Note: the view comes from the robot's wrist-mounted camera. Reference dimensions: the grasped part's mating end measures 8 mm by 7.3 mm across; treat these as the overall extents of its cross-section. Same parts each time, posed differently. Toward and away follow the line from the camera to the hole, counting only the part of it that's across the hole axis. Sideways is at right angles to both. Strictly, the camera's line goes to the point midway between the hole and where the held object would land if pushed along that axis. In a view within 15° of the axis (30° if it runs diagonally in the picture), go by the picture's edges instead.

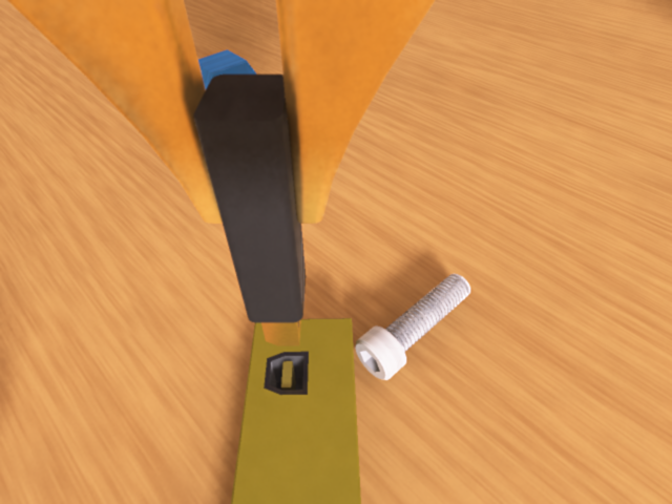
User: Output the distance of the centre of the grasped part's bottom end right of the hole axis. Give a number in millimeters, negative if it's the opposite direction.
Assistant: 1
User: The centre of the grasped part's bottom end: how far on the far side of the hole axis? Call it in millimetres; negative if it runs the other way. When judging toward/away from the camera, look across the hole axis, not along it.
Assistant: 4
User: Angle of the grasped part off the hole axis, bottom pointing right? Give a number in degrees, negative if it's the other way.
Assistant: 0

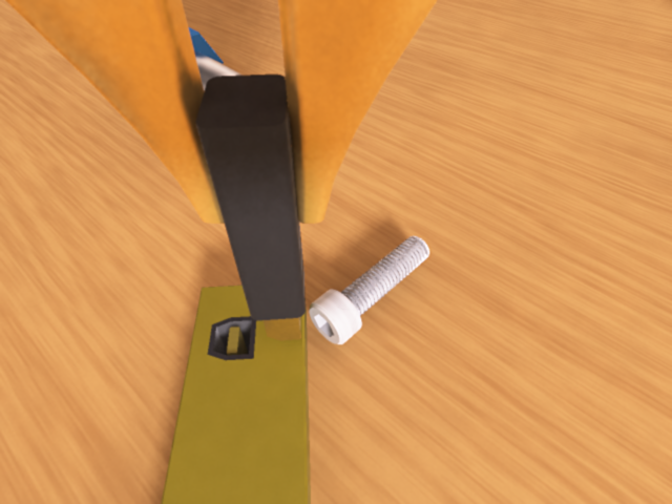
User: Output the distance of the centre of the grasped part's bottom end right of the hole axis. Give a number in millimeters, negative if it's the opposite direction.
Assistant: 11
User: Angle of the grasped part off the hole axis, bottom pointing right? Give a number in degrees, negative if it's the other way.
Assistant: 0

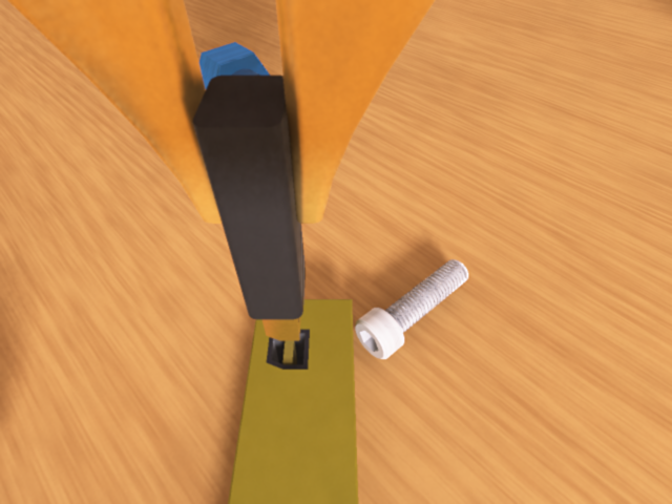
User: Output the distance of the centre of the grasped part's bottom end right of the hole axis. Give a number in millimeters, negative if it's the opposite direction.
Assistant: 0
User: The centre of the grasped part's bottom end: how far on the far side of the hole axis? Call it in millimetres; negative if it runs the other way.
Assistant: 0
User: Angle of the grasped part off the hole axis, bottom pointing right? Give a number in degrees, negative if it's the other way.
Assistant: 0

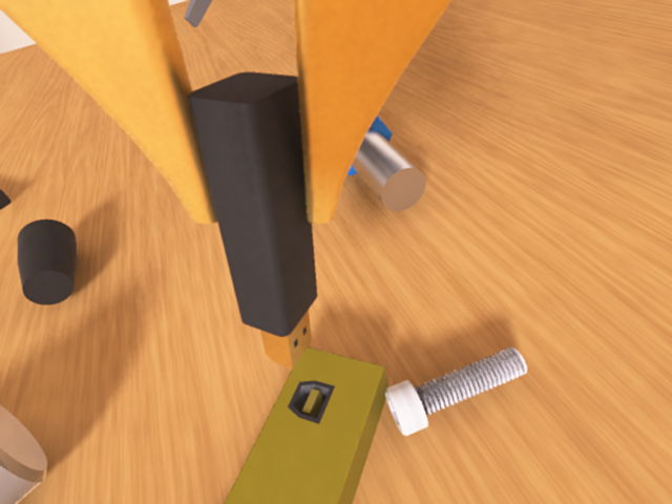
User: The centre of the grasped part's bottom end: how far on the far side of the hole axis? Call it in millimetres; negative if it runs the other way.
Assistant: -4
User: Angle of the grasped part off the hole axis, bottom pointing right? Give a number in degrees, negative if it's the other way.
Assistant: -10

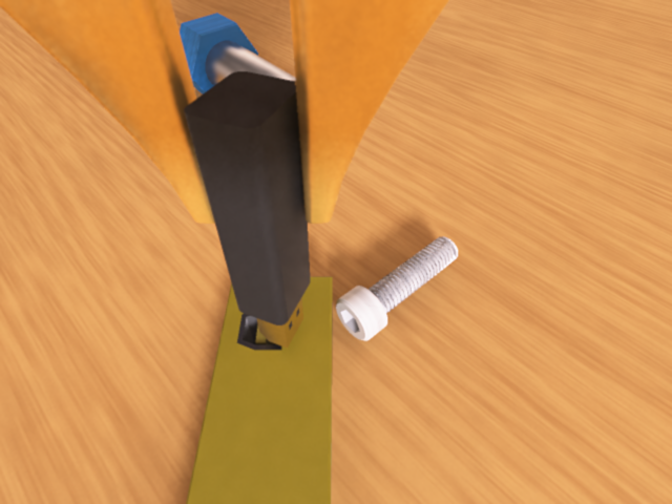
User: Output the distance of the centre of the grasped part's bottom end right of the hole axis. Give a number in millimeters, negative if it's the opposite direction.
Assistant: 4
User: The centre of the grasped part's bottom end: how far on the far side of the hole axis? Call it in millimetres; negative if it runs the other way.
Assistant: -2
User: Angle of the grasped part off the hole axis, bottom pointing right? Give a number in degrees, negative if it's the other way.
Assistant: -1

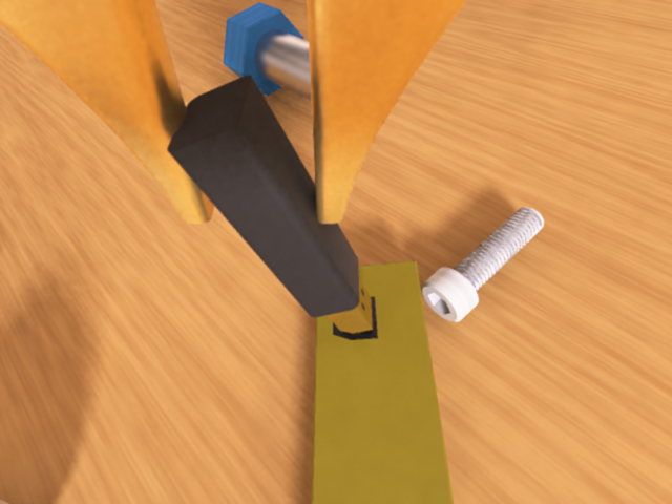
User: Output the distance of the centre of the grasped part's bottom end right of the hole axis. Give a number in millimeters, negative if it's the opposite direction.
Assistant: 0
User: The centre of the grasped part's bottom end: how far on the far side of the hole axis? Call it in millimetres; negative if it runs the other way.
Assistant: -2
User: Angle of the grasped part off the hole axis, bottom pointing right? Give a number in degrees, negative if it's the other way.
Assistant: 13

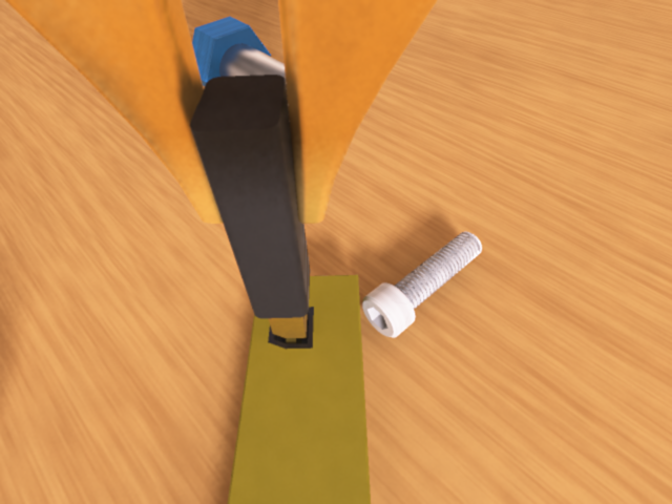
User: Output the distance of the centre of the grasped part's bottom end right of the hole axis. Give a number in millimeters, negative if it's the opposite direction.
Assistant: 0
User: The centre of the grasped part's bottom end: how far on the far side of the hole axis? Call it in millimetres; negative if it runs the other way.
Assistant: 0
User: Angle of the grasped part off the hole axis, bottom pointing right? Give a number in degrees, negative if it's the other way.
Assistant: 0

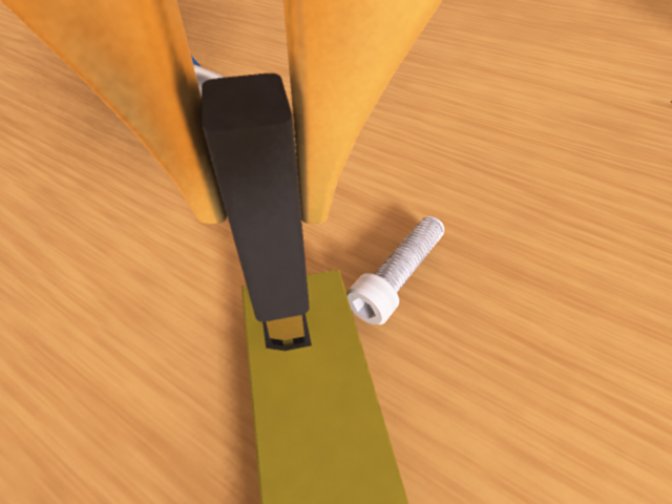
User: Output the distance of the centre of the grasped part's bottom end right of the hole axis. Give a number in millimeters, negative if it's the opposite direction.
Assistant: 0
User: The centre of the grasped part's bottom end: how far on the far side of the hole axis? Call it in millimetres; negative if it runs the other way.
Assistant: 0
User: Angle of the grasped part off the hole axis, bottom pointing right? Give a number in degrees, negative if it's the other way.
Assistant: 0
